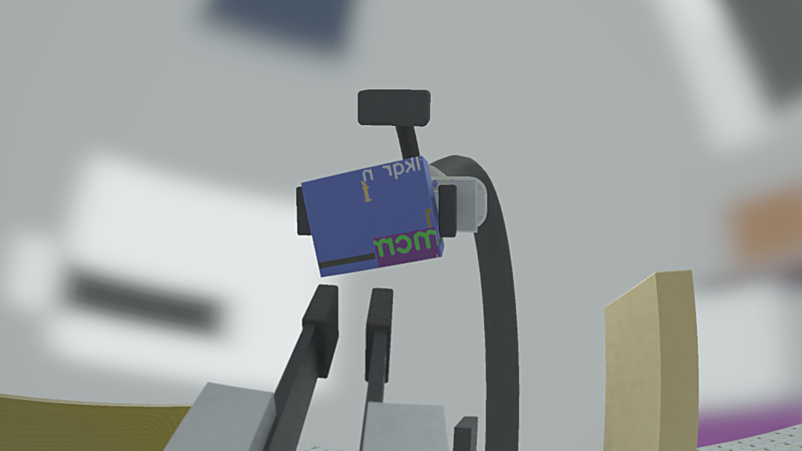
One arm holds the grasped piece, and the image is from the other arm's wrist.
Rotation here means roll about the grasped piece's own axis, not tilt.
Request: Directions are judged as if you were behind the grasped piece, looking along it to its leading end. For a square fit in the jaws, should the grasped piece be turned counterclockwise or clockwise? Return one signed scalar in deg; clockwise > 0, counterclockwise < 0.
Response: -11
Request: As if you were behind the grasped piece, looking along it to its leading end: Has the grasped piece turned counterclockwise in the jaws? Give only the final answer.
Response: no
